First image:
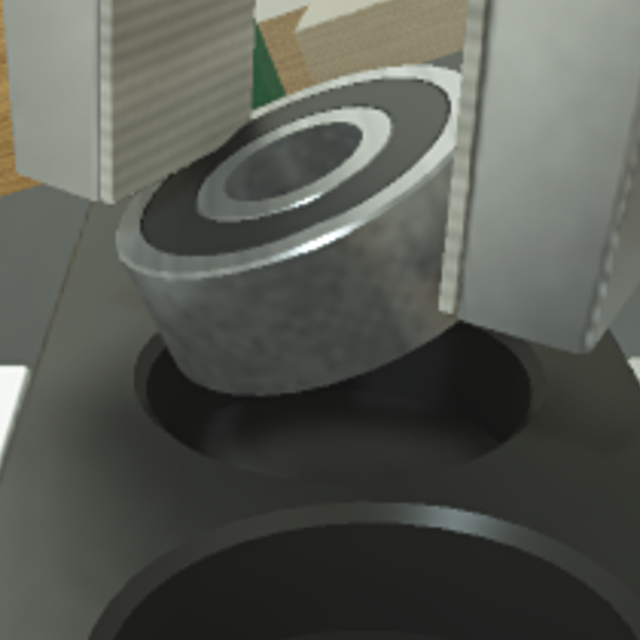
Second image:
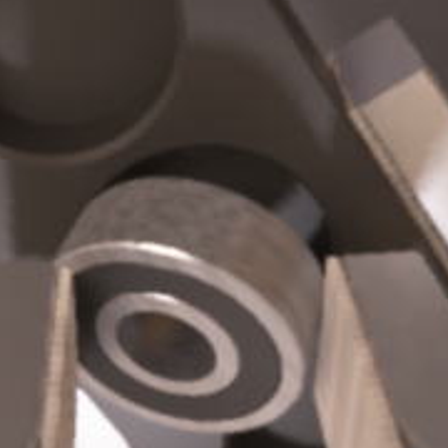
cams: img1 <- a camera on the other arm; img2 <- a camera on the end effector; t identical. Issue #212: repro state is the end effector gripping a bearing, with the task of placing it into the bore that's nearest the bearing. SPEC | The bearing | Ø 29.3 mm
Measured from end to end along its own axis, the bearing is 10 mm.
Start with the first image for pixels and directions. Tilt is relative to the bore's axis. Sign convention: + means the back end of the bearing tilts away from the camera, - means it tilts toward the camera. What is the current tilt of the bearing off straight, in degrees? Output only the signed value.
-5.2

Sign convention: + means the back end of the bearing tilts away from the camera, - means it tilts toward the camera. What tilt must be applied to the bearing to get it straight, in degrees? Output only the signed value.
+5.2

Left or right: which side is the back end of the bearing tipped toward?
Left

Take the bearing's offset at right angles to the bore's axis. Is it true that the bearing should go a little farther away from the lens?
No

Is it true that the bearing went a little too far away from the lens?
Yes
